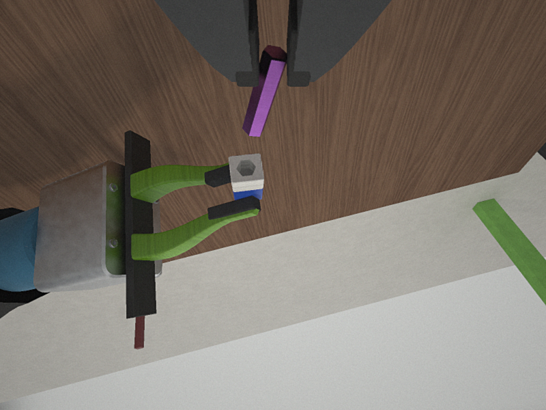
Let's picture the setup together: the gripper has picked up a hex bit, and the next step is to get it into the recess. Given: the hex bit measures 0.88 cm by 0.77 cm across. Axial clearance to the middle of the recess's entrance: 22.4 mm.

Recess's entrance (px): (246, 167)
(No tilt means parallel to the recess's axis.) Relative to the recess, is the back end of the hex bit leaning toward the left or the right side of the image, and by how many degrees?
Toward the right side, 13 degrees
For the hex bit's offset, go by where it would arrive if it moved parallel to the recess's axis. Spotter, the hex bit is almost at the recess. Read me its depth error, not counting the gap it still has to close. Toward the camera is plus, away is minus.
-6.2 mm
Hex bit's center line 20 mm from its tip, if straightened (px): (252, 98)
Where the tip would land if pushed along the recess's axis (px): (252, 155)
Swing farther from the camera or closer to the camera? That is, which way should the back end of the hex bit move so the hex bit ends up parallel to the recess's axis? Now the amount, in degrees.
16° closer
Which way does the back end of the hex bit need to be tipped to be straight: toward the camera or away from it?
The back end needs to be tipped toward the camera.
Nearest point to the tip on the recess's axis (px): (245, 144)
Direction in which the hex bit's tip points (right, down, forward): [-0.28, 0.53, 0.80]
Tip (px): (252, 130)
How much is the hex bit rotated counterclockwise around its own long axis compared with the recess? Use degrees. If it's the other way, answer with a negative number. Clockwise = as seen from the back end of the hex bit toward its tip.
0
